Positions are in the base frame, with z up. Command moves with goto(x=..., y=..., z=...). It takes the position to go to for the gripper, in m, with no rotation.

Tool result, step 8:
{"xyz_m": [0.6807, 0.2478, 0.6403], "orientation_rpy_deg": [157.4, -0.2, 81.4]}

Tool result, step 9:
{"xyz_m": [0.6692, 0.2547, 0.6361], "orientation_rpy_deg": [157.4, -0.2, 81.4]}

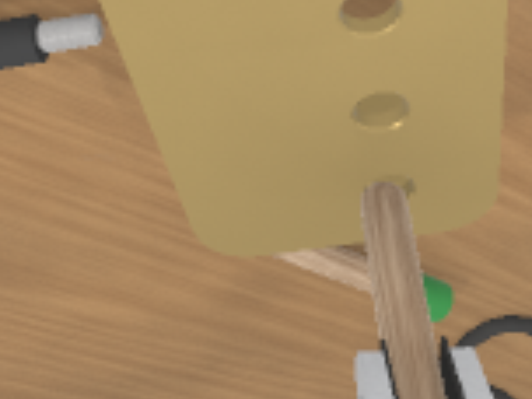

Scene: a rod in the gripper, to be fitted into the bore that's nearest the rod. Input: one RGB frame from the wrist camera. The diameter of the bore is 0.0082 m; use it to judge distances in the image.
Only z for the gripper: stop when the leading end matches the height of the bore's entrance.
goto(x=0.6692, y=0.2547, z=0.6355)
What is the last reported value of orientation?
[157.4, -0.2, 81.4]
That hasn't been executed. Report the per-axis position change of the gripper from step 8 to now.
[-0.0115, 0.0069, -0.0042]
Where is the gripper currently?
[0.6692, 0.2547, 0.6361]
